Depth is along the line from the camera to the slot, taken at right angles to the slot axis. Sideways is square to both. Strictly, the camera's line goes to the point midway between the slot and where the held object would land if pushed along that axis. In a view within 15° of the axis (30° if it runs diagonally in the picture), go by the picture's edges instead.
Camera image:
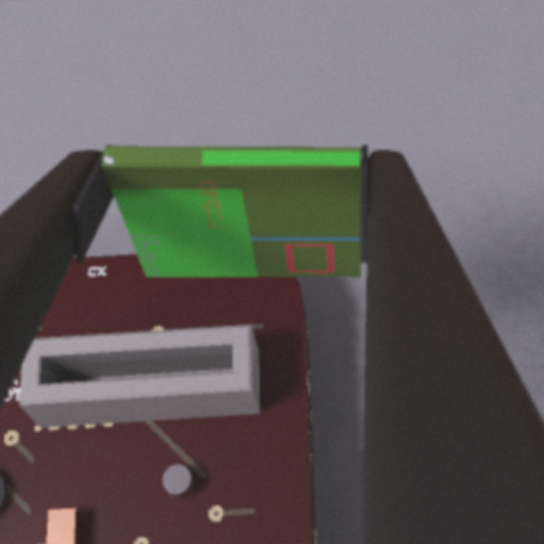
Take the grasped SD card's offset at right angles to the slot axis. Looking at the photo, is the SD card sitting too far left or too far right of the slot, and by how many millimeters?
Too far right, 17 mm
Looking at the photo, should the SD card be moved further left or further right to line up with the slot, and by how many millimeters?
Further left, 17 mm
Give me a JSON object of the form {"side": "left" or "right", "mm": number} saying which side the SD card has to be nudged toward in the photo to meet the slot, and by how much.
{"side": "left", "mm": 17}
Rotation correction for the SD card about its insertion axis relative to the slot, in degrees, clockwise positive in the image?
-4
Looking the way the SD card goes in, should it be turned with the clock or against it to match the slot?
Against it
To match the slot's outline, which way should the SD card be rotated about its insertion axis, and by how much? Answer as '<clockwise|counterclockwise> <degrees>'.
counterclockwise 4
